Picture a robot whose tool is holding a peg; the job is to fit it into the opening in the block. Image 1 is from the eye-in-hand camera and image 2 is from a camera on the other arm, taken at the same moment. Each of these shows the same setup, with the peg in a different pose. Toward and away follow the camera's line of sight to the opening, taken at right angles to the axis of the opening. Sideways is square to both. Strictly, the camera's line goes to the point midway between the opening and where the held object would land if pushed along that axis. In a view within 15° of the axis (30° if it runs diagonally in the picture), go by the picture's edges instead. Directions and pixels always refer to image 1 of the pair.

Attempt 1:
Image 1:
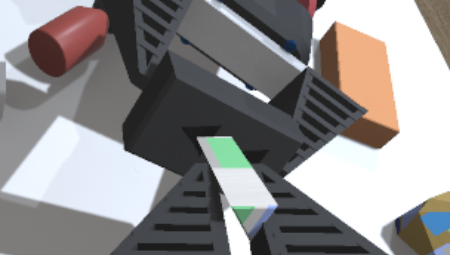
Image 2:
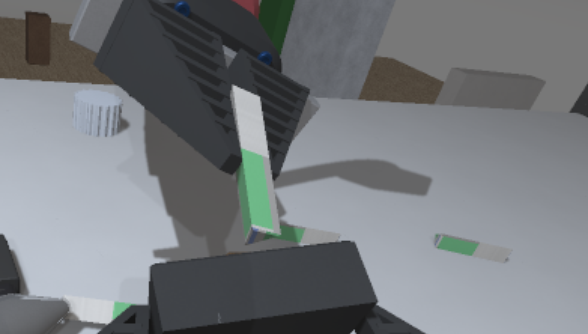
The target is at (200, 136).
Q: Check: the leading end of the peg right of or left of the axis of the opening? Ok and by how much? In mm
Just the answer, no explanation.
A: 2.5 mm right
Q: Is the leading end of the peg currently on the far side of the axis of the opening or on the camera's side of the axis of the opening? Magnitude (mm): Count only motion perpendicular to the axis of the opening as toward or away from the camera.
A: 1.9 mm to the camera's side
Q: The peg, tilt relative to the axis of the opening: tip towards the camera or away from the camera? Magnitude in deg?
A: 10° away
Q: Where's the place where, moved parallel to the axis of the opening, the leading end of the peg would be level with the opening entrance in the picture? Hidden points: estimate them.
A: (206, 128)
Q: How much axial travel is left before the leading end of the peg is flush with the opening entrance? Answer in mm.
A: 10.4 mm

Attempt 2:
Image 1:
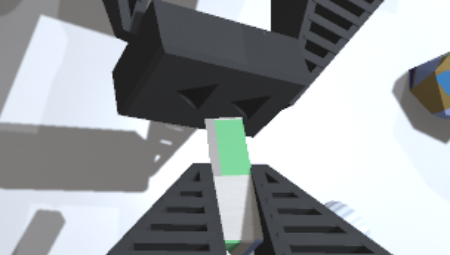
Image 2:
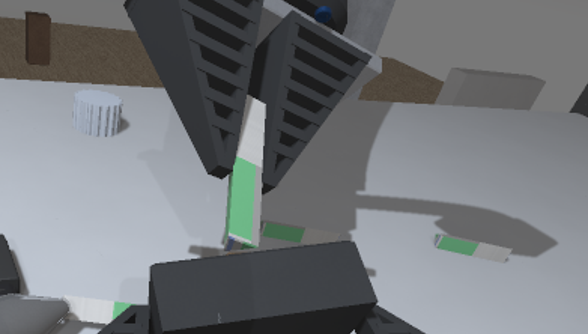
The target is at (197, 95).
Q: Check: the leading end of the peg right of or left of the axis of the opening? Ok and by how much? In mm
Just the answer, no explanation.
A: 5.1 mm right
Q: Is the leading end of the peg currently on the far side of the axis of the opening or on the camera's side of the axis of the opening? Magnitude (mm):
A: 3.3 mm to the far side
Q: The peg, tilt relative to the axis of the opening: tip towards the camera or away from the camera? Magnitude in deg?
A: 18° away
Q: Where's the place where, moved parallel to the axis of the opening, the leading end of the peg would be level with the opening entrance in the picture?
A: (215, 97)
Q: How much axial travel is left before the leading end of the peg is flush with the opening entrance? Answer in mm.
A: 10.2 mm

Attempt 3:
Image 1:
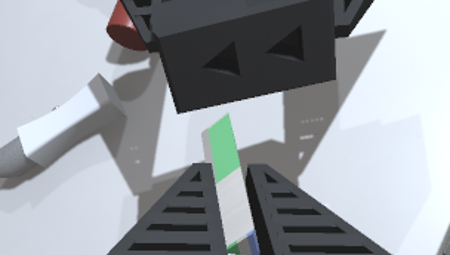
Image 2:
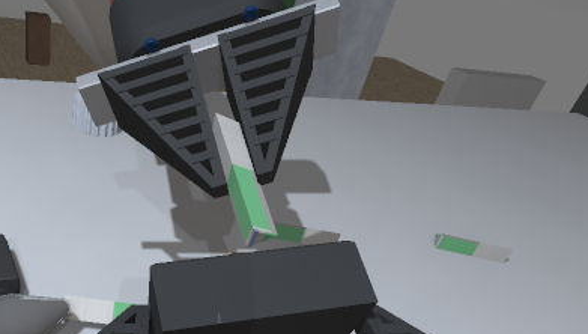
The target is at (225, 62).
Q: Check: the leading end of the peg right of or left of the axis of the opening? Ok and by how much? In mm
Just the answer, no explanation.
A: 4.1 mm left
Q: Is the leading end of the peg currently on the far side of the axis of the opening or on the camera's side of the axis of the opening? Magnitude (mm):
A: 9.4 mm to the far side
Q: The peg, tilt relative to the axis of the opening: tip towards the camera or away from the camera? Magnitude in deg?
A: 2° away
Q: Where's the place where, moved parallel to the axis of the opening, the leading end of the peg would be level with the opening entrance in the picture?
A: (215, 90)
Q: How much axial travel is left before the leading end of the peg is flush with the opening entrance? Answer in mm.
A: 18.2 mm

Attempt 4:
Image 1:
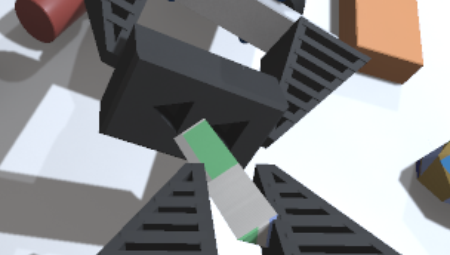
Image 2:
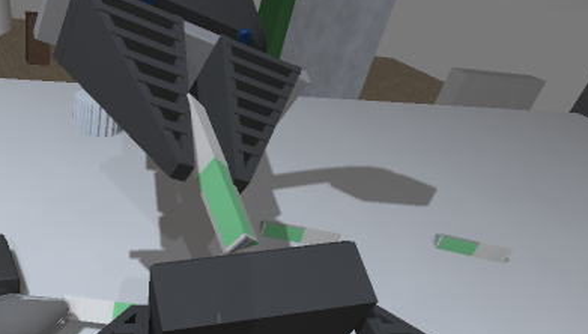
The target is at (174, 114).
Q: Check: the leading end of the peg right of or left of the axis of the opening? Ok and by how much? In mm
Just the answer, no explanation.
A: 4.3 mm right
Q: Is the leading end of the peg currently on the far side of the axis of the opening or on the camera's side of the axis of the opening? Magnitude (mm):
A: 1.5 mm to the far side
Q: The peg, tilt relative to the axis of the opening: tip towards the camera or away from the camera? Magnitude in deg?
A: 4° away
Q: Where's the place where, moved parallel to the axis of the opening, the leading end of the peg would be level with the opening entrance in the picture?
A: (189, 115)
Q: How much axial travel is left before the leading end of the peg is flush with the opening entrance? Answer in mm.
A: 9.6 mm
